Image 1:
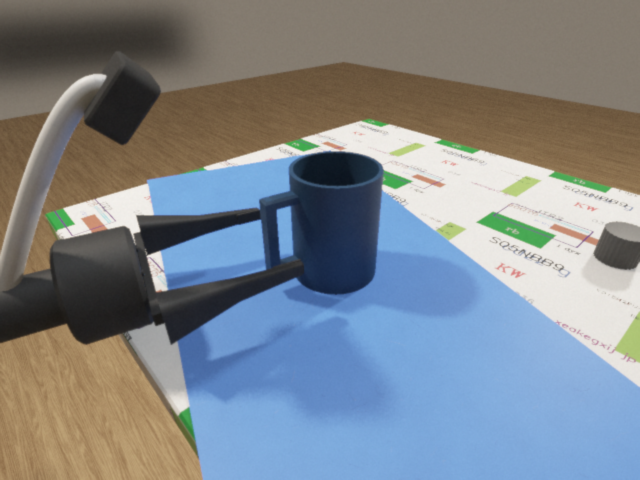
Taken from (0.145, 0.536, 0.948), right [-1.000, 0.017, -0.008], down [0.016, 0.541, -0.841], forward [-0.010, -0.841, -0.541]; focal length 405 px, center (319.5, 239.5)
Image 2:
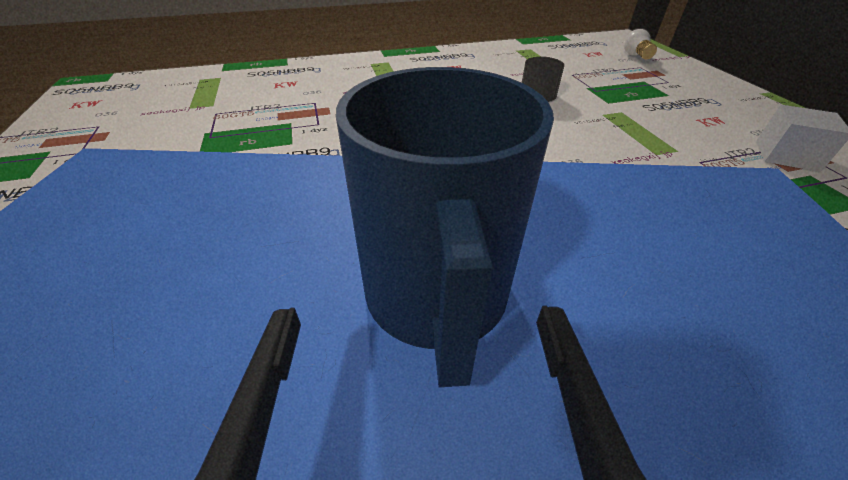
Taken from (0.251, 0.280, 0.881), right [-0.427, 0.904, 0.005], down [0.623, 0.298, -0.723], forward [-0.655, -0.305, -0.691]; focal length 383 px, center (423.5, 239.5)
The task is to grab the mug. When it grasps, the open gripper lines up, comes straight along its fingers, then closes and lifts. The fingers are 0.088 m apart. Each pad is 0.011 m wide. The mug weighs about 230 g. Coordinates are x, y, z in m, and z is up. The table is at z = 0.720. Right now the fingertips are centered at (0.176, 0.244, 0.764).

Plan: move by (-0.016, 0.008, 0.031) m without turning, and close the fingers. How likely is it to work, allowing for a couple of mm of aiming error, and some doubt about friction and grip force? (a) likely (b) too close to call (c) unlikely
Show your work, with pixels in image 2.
Open fingertips: (328, 232) and (592, 231)
Their height above the table: 0.074 m
Way in: clear.
The fingers overlap it by 0.028 m from their tips.
Width at the pads: 0.011 m
Once gripped, the pads press on it head-on.
Weight: about 230 g
Center of mass: (440, 234)
The pads can hold that.
Answer: a

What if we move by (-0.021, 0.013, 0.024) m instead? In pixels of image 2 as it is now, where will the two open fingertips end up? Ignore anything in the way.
(352, 242) and (603, 241)
